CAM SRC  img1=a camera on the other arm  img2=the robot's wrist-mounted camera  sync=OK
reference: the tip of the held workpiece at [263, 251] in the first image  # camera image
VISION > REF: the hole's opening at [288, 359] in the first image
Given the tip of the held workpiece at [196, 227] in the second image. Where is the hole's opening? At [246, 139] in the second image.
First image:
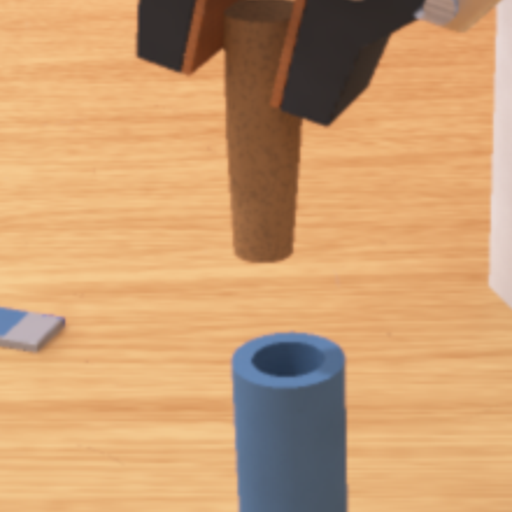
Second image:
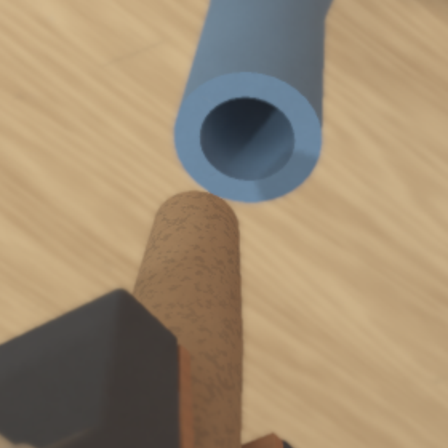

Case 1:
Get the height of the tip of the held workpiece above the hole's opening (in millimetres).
21.5
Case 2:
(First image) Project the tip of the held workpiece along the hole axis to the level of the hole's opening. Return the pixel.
[267, 366]
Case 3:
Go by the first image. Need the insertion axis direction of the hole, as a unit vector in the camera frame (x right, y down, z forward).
[0.07, 0.86, 0.51]
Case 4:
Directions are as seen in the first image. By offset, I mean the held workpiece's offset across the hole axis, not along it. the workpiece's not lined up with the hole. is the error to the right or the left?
to the left
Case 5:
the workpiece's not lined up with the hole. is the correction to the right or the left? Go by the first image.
to the right
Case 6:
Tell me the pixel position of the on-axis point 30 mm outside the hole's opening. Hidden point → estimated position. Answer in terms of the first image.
[282, 196]
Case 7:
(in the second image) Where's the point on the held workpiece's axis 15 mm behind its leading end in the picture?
[185, 310]
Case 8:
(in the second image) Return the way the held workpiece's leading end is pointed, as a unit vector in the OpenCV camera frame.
[0.11, -0.48, 0.87]
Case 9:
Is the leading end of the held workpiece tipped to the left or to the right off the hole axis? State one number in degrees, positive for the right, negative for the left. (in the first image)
-2.2
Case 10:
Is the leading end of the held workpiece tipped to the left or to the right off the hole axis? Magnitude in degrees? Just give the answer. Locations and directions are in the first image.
2.2° left
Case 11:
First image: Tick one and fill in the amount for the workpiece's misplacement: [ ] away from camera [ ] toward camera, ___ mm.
Toward camera, 2.2 mm
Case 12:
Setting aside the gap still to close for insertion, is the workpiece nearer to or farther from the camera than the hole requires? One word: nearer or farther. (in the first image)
nearer
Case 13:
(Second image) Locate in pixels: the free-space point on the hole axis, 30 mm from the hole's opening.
[225, 275]
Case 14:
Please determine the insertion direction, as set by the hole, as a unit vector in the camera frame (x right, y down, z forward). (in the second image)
[0.16, -0.47, 0.87]
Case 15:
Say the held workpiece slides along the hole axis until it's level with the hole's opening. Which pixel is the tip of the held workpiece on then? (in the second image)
[215, 136]
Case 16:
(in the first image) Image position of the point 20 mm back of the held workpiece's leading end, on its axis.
[263, 134]
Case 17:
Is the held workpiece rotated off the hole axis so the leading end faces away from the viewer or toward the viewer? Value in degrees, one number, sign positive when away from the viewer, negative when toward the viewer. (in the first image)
-1.4
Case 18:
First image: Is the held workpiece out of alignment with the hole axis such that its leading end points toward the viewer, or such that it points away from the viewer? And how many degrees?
1.4° toward
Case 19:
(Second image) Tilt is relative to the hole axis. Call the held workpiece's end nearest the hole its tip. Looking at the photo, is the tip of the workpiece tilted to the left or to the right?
To the left.
